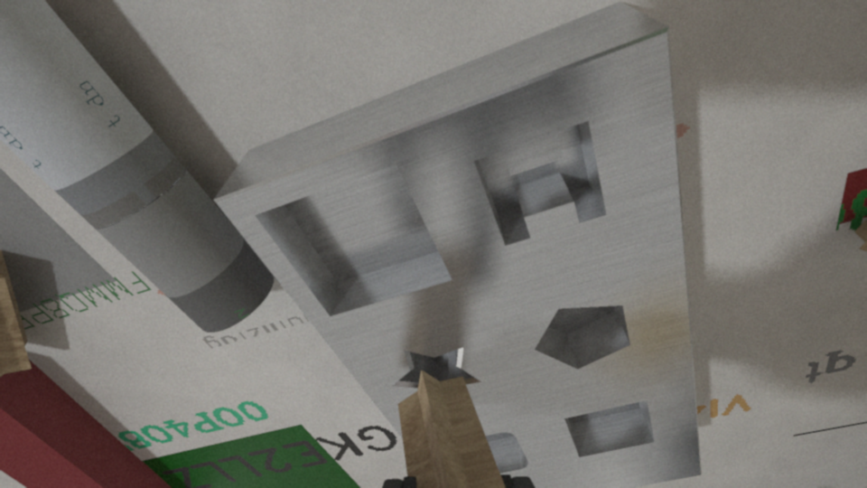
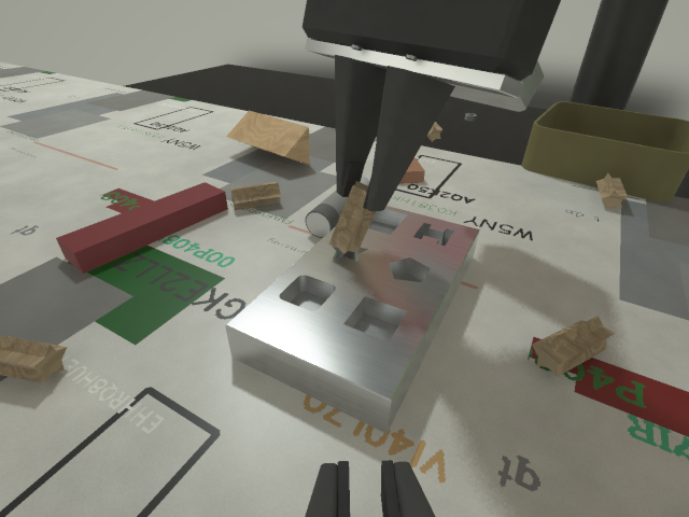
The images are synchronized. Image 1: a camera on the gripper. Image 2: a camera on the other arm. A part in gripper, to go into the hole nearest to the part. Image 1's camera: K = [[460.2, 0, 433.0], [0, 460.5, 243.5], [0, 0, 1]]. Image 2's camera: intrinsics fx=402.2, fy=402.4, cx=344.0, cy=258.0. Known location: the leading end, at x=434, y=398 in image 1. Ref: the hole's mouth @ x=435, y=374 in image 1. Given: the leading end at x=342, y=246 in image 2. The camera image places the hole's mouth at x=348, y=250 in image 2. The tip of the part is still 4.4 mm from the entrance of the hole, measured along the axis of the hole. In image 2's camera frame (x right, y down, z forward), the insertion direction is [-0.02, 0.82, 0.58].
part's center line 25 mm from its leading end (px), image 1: x=454, y=475
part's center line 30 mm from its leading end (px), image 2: x=362, y=199
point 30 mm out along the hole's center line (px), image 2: x=349, y=203
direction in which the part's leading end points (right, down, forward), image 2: [-0.36, 0.82, 0.45]
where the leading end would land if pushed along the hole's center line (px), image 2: x=342, y=252
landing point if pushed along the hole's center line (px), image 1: x=434, y=383
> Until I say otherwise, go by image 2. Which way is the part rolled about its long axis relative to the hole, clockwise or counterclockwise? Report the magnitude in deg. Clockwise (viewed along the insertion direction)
clockwise, 20 degrees
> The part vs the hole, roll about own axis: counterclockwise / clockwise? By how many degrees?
clockwise, 20 degrees
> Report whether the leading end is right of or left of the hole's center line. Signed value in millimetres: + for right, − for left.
-3.1
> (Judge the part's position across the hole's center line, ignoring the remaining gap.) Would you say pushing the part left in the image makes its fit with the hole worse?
Yes
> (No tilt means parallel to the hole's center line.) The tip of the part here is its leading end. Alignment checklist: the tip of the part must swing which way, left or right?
right
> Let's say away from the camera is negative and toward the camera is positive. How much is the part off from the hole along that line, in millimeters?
+2.1 mm
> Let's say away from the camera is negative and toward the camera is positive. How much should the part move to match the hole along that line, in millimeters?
-2.1 mm
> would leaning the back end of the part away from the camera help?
no
